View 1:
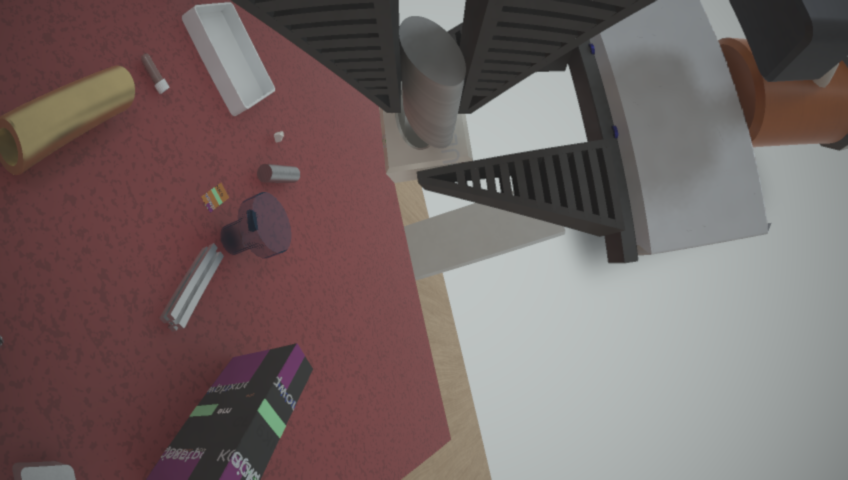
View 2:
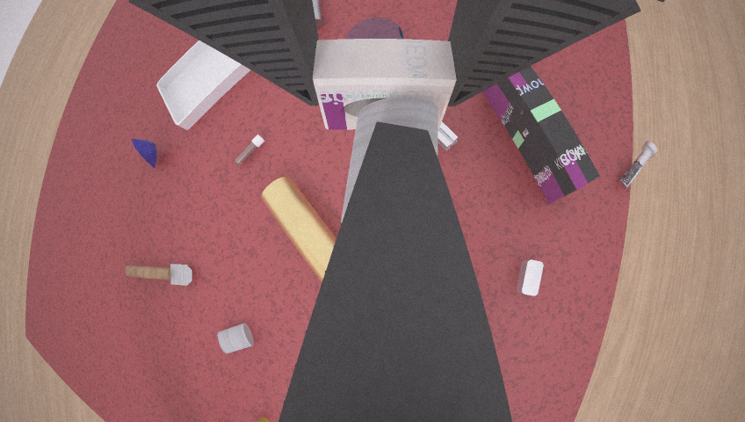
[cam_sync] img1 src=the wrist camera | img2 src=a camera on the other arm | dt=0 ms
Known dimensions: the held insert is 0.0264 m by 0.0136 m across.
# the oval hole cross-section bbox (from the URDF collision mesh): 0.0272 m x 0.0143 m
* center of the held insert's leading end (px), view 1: (427, 117)
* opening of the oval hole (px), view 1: (417, 111)
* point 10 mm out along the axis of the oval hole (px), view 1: (413, 100)
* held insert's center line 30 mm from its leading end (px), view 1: (430, 66)
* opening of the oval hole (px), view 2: (385, 111)
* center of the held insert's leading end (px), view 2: (396, 111)
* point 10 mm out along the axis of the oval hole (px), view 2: (385, 138)
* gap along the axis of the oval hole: 2.2 mm
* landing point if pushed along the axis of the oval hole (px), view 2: (396, 106)
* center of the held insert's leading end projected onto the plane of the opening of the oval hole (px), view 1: (428, 119)
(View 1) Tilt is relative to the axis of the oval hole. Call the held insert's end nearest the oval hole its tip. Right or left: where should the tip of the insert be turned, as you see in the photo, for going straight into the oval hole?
right
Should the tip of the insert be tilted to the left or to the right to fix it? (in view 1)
The tip should be tilted to the right.
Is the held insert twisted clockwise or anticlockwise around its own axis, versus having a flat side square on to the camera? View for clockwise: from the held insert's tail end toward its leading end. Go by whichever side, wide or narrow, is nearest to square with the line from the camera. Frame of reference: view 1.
anticlockwise
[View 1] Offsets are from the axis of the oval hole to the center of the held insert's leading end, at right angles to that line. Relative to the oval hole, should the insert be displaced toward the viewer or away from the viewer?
Away from the viewer
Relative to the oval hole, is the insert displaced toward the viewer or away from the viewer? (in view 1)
Toward the viewer
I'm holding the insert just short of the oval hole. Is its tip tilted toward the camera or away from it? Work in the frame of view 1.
Toward the camera.
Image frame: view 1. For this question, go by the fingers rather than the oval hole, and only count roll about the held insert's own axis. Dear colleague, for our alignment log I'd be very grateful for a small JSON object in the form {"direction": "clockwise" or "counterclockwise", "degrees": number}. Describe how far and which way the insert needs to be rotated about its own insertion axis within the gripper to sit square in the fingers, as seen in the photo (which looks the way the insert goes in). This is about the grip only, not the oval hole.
{"direction": "clockwise", "degrees": 27.9}
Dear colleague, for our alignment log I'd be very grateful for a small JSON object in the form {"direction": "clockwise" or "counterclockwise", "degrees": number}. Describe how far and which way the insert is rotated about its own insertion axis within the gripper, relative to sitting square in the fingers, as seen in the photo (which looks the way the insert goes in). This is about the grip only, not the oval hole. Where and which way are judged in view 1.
{"direction": "counterclockwise", "degrees": 27.9}
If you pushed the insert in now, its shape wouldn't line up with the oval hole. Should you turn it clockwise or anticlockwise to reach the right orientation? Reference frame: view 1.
Turn it clockwise.
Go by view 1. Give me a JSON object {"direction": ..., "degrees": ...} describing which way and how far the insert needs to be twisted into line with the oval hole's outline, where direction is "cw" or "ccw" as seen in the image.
{"direction": "cw", "degrees": 21.2}
